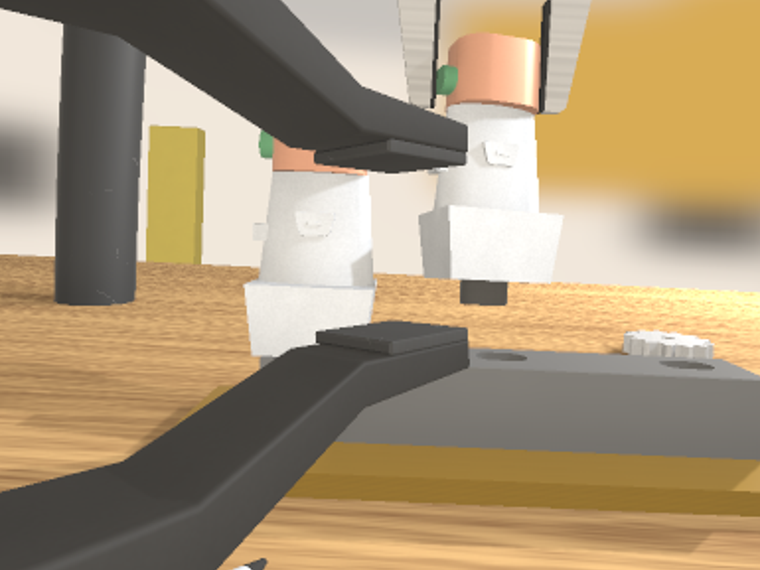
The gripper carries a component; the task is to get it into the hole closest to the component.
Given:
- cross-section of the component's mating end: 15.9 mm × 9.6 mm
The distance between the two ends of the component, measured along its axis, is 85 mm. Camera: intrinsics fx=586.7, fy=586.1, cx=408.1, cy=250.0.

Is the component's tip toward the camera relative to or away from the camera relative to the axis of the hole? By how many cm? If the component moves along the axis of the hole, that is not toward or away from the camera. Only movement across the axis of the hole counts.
Unclear from this view: somewhere between 0.10 cm toward and 1.20 cm away. I'd look again from closer, or from another side.
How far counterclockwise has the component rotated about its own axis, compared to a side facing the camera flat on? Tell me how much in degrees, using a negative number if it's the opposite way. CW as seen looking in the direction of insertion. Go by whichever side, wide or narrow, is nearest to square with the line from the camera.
23
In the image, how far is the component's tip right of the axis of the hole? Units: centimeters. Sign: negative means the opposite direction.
-0.66
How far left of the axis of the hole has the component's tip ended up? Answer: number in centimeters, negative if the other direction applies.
0.66
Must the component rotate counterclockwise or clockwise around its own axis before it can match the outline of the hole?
clockwise
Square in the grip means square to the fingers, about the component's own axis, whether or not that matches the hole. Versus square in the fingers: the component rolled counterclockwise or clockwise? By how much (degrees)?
15° counterclockwise
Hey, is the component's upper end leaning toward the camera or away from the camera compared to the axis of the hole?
away
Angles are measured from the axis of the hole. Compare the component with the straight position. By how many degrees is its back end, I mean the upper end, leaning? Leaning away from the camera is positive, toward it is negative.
+6°
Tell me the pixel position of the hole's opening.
(500, 356)
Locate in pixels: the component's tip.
(483, 304)
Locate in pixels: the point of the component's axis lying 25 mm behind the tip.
(486, 228)
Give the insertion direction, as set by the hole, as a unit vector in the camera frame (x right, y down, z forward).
[-0.05, 1.00, 0.05]
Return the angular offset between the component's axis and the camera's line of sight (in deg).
88
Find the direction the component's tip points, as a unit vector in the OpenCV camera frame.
[-0.05, 1.00, -0.05]
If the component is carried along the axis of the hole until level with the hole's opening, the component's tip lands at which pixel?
(480, 354)
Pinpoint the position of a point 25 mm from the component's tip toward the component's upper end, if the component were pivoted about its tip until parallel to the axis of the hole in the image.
(487, 228)
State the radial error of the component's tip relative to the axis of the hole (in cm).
0.67
